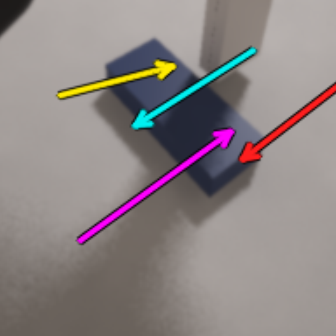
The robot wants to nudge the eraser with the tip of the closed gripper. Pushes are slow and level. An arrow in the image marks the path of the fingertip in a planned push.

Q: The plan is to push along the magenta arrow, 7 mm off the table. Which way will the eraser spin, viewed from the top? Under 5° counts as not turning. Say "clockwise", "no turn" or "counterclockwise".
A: counterclockwise
